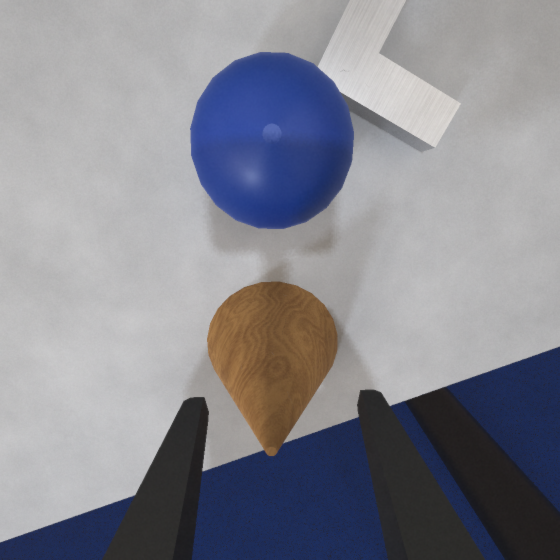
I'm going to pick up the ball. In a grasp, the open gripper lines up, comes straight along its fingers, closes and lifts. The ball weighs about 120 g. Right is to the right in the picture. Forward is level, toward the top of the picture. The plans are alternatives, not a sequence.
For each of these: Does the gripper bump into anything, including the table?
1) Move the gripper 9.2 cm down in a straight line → Yes.
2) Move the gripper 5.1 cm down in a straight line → No.
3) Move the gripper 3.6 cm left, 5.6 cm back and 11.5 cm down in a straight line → Yes.
